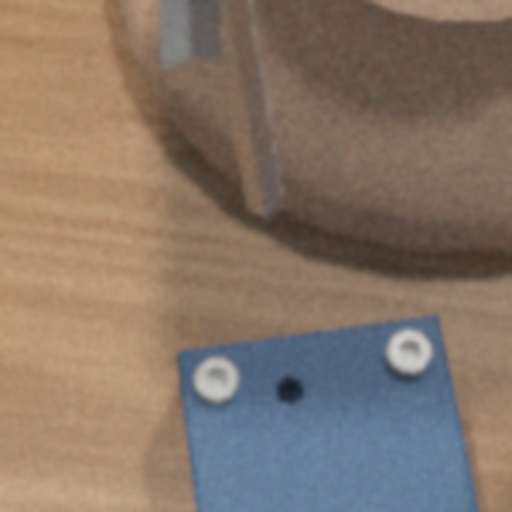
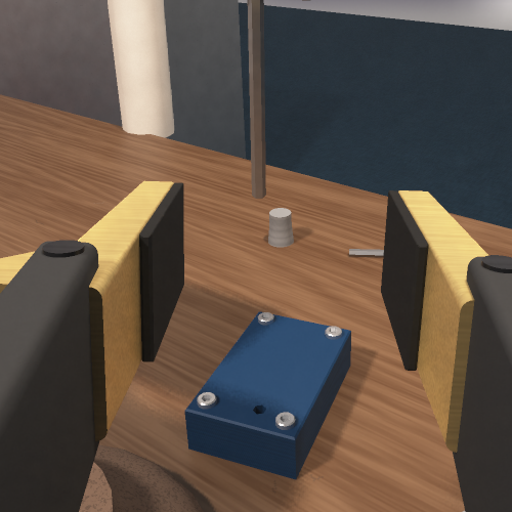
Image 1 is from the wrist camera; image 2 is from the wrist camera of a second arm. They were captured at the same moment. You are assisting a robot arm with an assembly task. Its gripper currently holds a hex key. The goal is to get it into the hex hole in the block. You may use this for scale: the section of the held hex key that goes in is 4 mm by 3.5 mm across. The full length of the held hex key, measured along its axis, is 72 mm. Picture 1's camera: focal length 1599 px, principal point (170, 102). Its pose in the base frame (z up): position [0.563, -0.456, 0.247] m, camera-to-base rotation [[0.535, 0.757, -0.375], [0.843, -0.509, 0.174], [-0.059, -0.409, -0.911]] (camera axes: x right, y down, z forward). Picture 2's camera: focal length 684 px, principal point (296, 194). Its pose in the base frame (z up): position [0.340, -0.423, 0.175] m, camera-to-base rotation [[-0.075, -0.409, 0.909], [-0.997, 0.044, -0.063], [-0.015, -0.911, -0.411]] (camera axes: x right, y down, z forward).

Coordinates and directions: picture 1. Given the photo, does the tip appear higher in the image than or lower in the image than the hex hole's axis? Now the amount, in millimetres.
0.1 mm higher
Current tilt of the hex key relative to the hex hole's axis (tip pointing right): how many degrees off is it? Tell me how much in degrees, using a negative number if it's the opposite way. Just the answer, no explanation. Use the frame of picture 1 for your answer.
3.9
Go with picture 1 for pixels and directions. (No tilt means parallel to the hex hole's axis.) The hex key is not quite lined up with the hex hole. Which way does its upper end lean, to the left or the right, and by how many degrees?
To the left, 3.9°
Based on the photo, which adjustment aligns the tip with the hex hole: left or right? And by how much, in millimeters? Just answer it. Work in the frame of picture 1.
3.2 mm right
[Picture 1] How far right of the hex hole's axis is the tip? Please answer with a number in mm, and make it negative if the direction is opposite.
-3.2
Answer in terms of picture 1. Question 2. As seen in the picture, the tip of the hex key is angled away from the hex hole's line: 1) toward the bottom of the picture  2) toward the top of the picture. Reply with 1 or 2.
1
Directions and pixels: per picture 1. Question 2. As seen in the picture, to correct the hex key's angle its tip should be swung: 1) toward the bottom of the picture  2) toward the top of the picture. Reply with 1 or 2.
2
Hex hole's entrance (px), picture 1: (290, 390)
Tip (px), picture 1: (265, 200)
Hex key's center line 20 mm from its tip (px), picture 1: (248, 108)
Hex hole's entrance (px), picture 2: (259, 409)
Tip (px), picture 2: (258, 196)
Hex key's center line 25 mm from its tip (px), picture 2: (257, 113)
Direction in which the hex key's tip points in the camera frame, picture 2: [-0.01, 0.87, 0.50]
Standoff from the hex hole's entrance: 78.3 mm
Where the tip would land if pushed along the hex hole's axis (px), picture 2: (267, 412)
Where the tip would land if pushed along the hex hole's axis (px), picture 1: (267, 390)
